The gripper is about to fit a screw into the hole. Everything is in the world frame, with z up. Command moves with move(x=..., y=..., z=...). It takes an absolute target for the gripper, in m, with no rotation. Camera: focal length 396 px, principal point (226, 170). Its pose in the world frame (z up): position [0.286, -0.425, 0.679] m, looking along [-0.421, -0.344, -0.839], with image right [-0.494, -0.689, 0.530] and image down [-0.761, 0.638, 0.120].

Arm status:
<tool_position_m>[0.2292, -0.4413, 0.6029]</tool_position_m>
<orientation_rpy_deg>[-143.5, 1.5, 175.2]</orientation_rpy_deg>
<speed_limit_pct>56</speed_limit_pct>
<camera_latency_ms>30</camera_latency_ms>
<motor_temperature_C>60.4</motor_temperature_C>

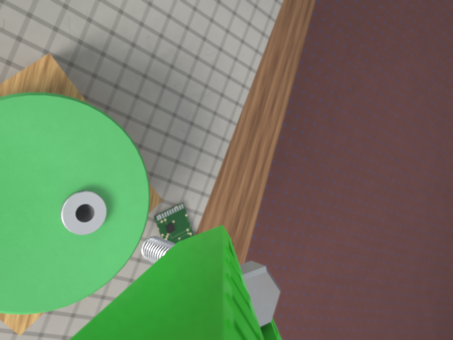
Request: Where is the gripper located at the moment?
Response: [0.2292, -0.4413, 0.6029]
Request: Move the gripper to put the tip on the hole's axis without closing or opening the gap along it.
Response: move(x=0.2281, y=-0.4406, z=0.6029)
